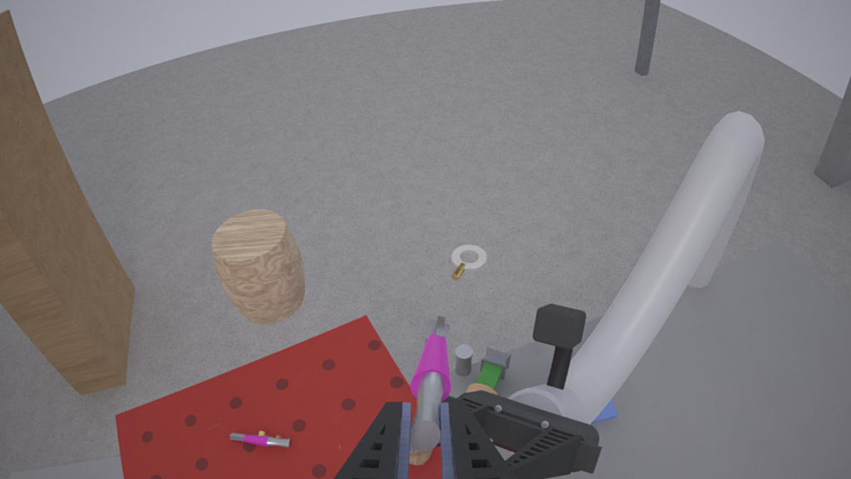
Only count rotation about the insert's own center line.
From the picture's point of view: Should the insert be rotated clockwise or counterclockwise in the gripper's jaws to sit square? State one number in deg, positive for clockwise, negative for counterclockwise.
-16

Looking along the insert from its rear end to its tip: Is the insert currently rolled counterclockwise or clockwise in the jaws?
Clockwise

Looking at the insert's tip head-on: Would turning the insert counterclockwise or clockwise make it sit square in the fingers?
Clockwise

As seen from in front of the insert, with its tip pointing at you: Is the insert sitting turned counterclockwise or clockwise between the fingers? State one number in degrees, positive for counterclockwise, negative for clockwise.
16
